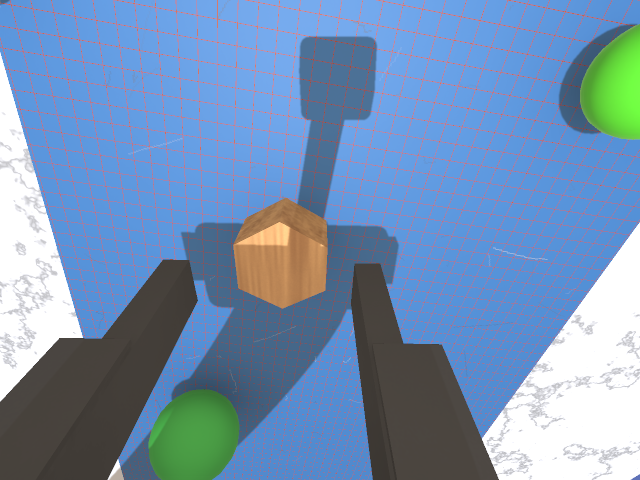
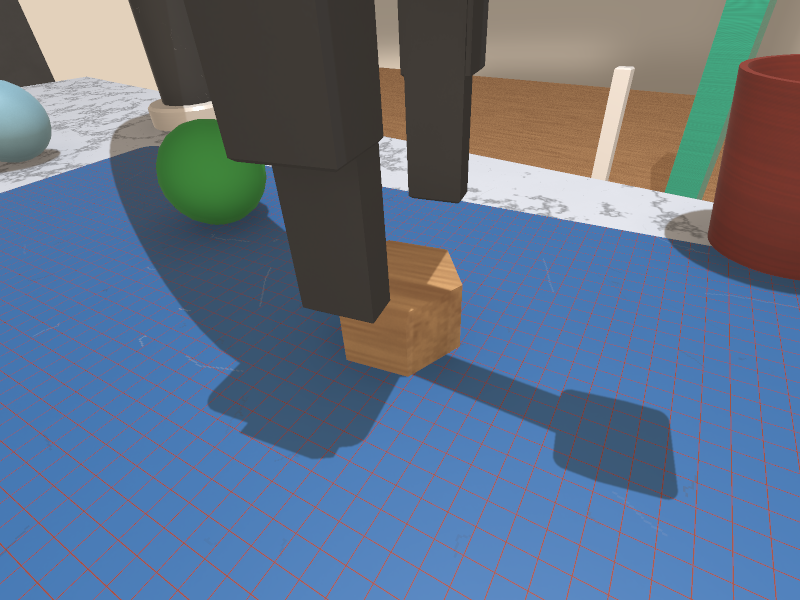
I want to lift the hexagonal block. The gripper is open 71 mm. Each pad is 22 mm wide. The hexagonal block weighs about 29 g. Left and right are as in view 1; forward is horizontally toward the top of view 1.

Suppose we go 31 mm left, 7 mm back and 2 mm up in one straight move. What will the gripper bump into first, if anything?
Nothing
